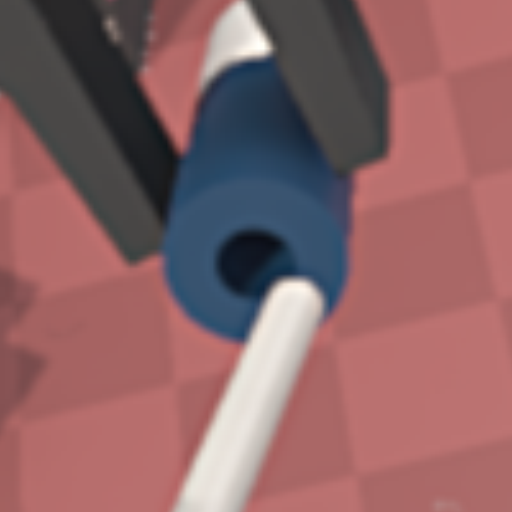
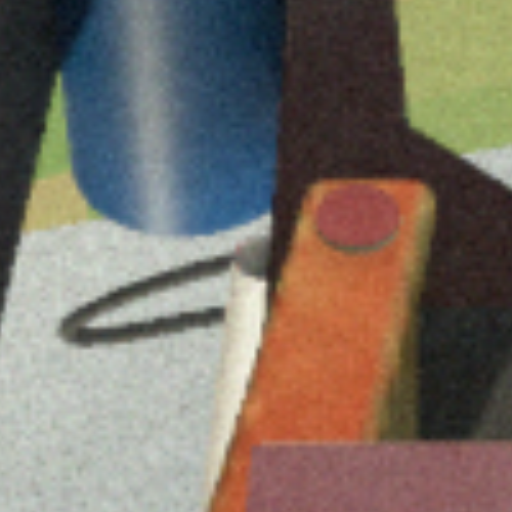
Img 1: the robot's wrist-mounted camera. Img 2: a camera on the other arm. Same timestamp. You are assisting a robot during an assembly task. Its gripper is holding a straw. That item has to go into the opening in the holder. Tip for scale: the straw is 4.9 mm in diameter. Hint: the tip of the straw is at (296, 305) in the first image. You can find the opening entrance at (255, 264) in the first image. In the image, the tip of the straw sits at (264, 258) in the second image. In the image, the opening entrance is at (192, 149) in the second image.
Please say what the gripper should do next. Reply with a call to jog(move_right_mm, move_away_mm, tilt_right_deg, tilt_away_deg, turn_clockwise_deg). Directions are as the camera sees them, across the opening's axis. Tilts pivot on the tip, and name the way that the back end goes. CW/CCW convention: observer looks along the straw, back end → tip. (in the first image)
jog(-4.2, 2.5, 9, -2, 0)
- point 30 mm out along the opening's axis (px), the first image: (231, 434)
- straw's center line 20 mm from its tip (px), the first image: (245, 423)
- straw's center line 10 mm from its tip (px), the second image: (250, 355)
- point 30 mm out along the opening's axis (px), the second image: (213, 428)
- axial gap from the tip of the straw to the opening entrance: 11.3 mm
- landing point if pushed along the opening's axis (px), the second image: (258, 147)
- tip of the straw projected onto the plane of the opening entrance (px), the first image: (302, 246)
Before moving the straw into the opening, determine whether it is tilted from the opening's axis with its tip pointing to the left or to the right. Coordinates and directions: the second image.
right
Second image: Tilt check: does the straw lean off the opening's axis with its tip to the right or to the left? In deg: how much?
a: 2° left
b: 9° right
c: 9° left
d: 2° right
b
